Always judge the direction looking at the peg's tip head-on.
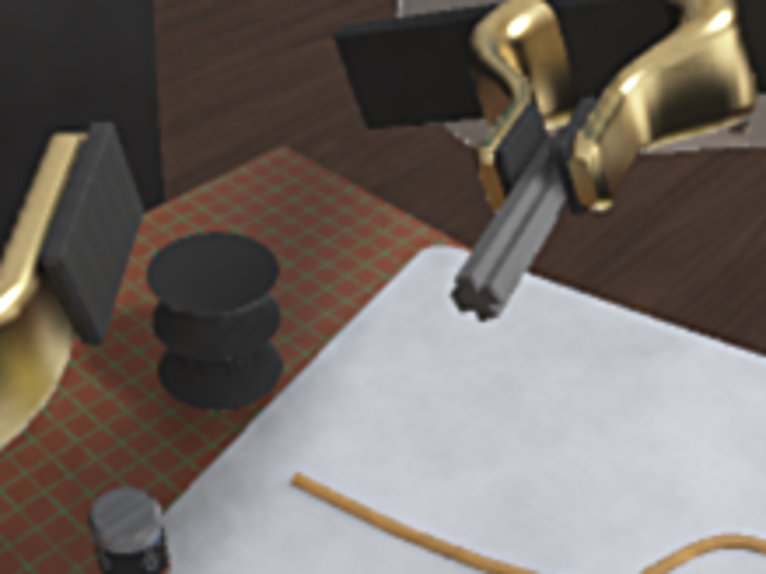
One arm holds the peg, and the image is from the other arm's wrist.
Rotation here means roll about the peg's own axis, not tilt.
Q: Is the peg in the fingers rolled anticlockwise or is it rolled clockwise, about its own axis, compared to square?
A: anticlockwise

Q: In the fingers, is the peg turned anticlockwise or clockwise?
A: anticlockwise
